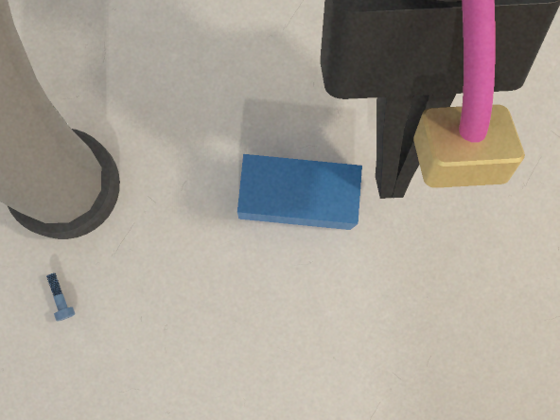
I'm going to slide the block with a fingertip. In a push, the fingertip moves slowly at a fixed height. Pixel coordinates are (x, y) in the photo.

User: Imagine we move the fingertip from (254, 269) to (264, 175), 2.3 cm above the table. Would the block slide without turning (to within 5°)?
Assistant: No
